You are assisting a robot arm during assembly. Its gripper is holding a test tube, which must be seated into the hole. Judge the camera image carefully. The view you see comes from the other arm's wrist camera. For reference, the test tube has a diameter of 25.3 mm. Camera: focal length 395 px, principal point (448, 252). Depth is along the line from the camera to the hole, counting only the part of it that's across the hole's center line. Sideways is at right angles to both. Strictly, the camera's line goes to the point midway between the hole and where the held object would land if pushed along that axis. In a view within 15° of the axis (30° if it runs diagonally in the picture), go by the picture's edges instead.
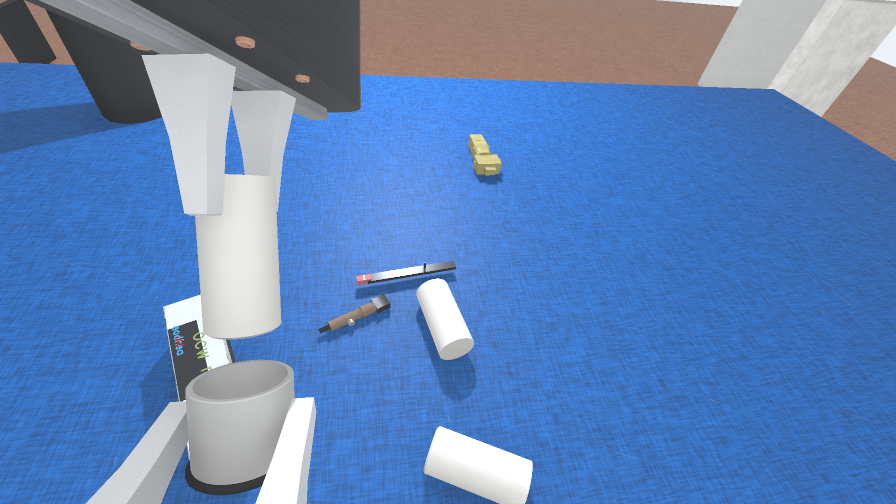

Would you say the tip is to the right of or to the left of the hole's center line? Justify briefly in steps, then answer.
Tip at (243, 328), hole at (242, 378)
Gap along the axis ≈ 10.4 mm
Pushed straight in, it lands at (245, 356)
Its miss has a component of 3.7 px to the right
Scale that way ≈ 3.28 px/mm
Offset = 3.7 / 3.28 = 1.1 mm
Final answer: right

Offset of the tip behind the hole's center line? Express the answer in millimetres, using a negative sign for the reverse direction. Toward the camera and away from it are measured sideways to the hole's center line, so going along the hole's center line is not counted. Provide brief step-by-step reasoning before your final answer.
Tip at (243, 328), hole at (242, 378)
Gap along the axis ≈ 10.4 mm
Pushed straight in, it lands at (245, 356)
Its miss has a component of 21.7 px away from the viewer
Scale that way ≈ 1.09 px/mm
Offset = 21.7 / 1.09 = 19.9 mm
Final answer: 19.9
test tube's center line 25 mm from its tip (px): (240, 261)
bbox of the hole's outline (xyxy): [192, 361, 287, 399]
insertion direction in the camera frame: [-0.02, 0.99, 0.13]
